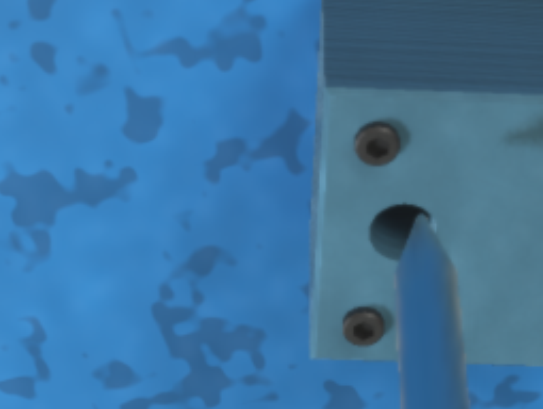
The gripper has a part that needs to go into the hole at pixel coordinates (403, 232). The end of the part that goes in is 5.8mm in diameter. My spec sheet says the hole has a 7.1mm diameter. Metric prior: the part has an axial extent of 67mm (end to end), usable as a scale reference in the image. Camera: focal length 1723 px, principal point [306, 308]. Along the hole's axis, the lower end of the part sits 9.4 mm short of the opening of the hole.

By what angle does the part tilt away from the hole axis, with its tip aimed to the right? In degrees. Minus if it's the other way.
1
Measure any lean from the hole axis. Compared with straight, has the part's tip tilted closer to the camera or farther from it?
Closer to the camera.
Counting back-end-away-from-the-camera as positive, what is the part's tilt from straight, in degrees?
6 degrees
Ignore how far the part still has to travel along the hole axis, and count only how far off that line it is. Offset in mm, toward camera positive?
8 mm
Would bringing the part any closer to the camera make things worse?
Yes
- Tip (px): [421, 217]
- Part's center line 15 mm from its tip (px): [428, 322]
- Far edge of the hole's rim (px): [405, 260]
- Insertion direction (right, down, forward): [0.00, -0.59, 0.81]
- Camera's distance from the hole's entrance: 17.8 cm
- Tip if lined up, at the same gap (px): [407, 285]
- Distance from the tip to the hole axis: 8 mm
